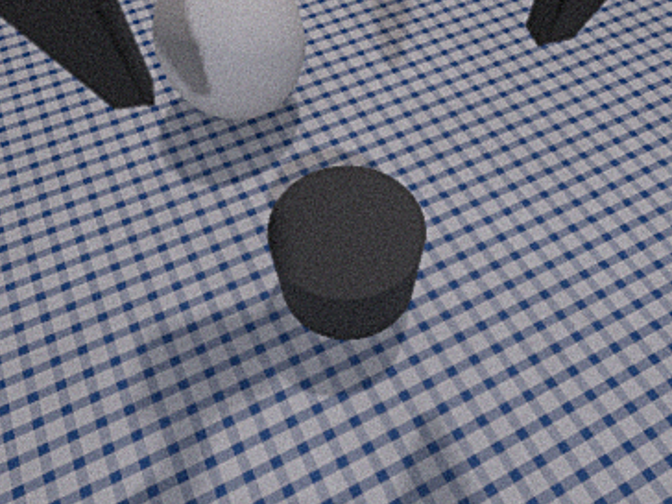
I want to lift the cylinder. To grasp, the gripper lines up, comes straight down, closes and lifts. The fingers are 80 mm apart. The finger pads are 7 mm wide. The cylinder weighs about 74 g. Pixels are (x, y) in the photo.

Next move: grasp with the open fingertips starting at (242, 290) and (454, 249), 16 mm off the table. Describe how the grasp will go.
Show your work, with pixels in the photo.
Way in: clear.
The fingers overlap it by 20 mm from their tips.
Width at the pads: 52 mm
Once gripped, the pads press on it about 5° from head-on.
Weight: about 74 g
Center of mass: (347, 254), 6 mm horizontally from the middle of where it's gripped
The pads can hold that.
Answer: It's held firmly, and lifts cleanly.
